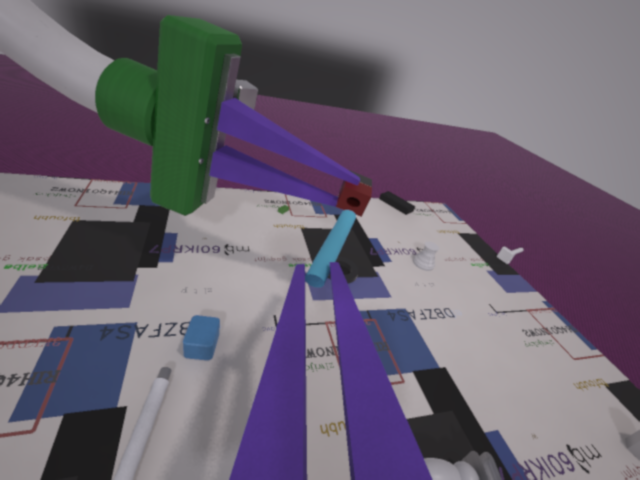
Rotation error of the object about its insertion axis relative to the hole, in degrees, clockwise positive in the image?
-10
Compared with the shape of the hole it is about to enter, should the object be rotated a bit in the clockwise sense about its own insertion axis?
Yes
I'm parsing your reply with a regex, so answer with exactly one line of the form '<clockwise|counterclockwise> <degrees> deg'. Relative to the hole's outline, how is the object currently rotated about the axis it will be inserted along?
counterclockwise 10 deg
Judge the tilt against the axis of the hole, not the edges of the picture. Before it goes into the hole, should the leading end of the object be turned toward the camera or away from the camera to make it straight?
toward
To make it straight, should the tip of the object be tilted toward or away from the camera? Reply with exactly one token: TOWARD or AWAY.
TOWARD
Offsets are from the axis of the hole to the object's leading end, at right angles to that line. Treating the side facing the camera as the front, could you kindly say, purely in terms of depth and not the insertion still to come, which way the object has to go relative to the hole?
Toward the back
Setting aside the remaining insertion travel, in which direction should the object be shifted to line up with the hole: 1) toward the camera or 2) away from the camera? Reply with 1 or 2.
2
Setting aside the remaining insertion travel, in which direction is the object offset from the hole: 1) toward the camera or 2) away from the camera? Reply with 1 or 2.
1
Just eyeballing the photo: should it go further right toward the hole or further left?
It should go further right.
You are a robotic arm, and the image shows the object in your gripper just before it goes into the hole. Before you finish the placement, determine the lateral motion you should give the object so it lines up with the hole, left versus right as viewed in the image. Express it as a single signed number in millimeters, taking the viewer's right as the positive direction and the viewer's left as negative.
+2 mm
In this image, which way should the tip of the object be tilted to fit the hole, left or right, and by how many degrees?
Left, 9 degrees
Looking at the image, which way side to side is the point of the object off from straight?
Right
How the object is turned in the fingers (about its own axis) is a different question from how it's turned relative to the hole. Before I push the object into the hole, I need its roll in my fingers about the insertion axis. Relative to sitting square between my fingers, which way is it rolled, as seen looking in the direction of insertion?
Clockwise
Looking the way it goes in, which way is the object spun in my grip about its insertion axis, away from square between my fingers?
Clockwise
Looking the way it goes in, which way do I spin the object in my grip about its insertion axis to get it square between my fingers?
Counterclockwise
